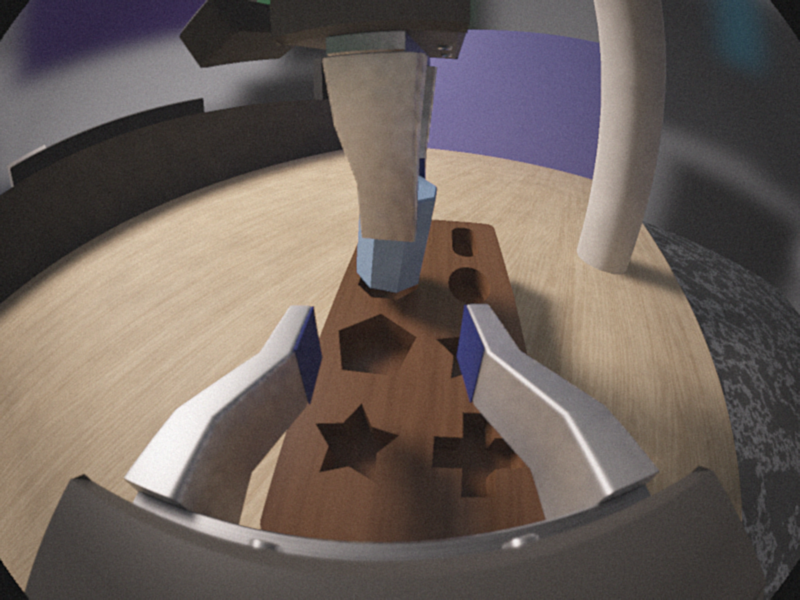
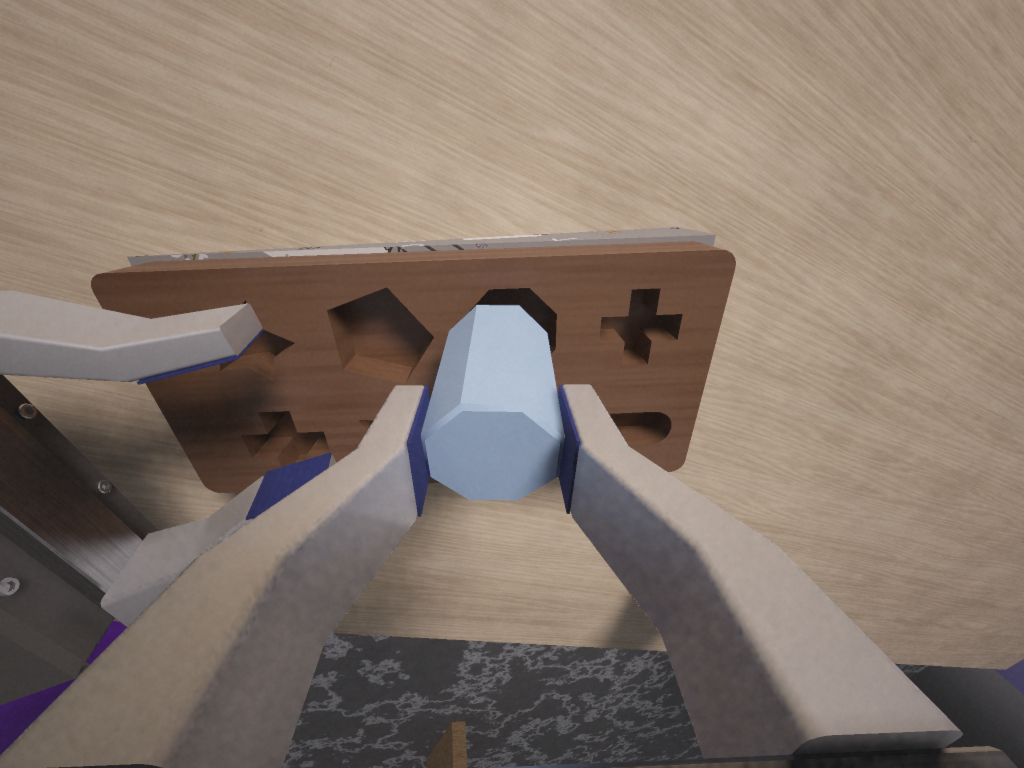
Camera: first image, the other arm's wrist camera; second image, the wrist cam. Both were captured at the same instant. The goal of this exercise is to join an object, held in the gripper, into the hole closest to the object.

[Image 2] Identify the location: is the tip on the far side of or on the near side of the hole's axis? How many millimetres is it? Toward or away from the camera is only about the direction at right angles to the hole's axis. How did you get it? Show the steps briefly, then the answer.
Image 2: tip at [498, 347], hole at [510, 334]
Image 1: tip at [389, 271], hole at [388, 278]
Let g be the gap along the axis, d the offset away from image 2's camera, and s the offset to the right in image 2
s ≈ -5.1 mm
In image 2 it looks 4.4 mm out along the axis: 0.37 g + 0.93 d + 0.04 s = 4.4
In image 1 it looks 4.5 mm out along the axis: 0.78 g - 0.08 d + 0.62 s = 4.5
Solving: g = 9.9 mm, d = 1.0 mm
So: far side, 1.0 mm
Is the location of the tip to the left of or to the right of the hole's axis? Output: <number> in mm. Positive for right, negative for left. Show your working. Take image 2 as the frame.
Tip at [498, 347], hole at [510, 334]
Gap along the axis ≈ 9.9 mm
Pushed straight in, it lands at [497, 337]
Its miss has a component of 13.0 px left
Scale that way ≈ 2.52 px/mm
Offset = 13.0 / 2.52 = 5.2 mm
So: -5.2
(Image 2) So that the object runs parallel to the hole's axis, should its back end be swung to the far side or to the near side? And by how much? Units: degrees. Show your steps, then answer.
If it were straight, the object would be seen about 24° from end-on
It's seen about 31° from end-on
Its back end leans 31 - 24 = 7° to the far side, so its tip points to the near side
So: near side, 7 deg
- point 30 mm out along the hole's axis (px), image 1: [387, 236]
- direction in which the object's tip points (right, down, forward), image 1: [-0.12, 0.69, 0.71]
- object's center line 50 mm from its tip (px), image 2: [493, 446]
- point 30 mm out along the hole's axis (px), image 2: [514, 368]
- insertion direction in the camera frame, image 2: [-0.03, -0.47, 0.88]
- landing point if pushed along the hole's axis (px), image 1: [389, 284]
